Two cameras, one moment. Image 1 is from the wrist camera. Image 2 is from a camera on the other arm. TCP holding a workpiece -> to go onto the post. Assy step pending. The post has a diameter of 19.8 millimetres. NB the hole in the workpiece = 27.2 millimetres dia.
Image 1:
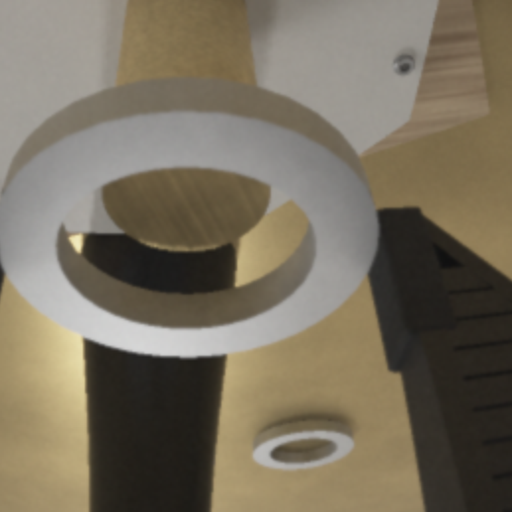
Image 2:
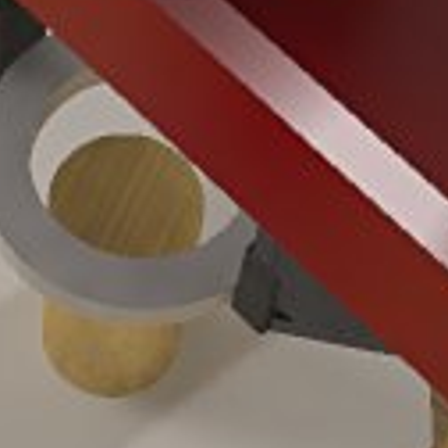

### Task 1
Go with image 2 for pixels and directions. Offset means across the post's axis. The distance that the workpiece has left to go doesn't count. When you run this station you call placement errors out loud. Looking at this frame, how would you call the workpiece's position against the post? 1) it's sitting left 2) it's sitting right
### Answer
2
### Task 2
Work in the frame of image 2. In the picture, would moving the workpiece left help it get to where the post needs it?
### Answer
Yes
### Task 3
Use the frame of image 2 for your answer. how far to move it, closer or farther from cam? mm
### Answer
closer, 1.4 mm
